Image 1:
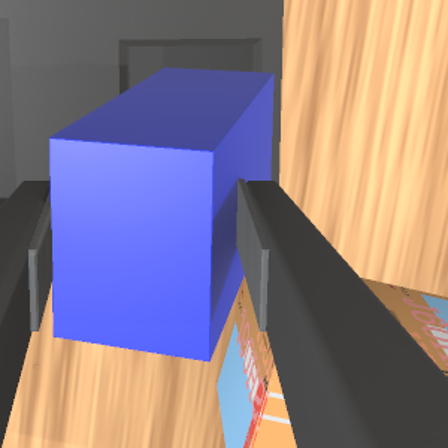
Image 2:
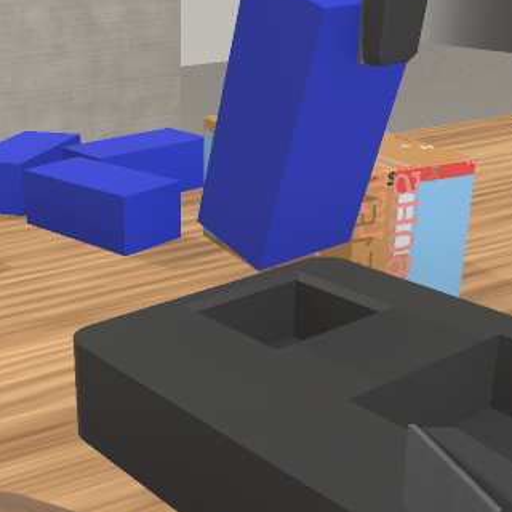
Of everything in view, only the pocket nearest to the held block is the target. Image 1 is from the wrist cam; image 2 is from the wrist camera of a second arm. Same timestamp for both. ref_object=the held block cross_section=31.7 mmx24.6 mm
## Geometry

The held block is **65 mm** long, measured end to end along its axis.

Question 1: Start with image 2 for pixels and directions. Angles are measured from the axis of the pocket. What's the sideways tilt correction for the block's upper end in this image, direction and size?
Left, 11°
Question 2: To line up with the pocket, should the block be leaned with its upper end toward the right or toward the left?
Its upper end should be leaned toward the left.
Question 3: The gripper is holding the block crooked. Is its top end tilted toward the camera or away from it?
toward
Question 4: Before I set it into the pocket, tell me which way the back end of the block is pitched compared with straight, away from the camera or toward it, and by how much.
Toward the camera by 13°
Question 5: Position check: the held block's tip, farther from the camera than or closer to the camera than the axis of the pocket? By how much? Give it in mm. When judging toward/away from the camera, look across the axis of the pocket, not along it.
farther, 2.6 mm
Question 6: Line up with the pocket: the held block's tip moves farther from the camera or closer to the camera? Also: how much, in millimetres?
closer, 2.6 mm
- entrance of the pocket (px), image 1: (190, 122)
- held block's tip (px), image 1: (217, 139)
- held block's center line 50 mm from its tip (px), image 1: (156, 214)
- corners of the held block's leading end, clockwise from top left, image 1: (165, 67), (274, 73), (269, 211), (164, 200)
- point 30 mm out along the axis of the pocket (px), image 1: (197, 159)
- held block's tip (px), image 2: (273, 231)
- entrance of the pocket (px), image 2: (287, 306)
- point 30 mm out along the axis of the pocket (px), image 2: (292, 196)
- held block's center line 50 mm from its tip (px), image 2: (320, 47)
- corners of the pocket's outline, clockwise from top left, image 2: (193, 305), (296, 273), (383, 306), (277, 345)
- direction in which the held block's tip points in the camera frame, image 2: [-0.10, 0.80, 0.60]
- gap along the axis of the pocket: 19.7 mm
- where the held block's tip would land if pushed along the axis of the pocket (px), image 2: (270, 301)
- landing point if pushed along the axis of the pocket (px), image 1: (210, 117)
